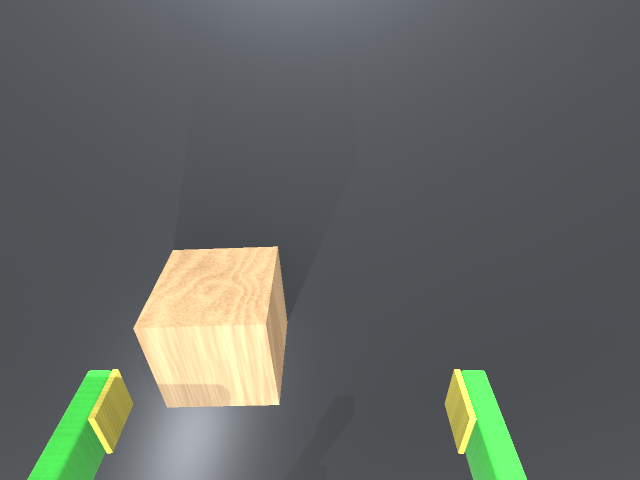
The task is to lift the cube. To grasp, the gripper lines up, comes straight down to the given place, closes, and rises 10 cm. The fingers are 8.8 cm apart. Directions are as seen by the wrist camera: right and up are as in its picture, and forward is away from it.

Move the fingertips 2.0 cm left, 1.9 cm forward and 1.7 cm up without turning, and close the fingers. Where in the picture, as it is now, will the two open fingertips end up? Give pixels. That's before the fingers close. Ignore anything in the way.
(90, 313) and (366, 313)

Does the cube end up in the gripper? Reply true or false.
true
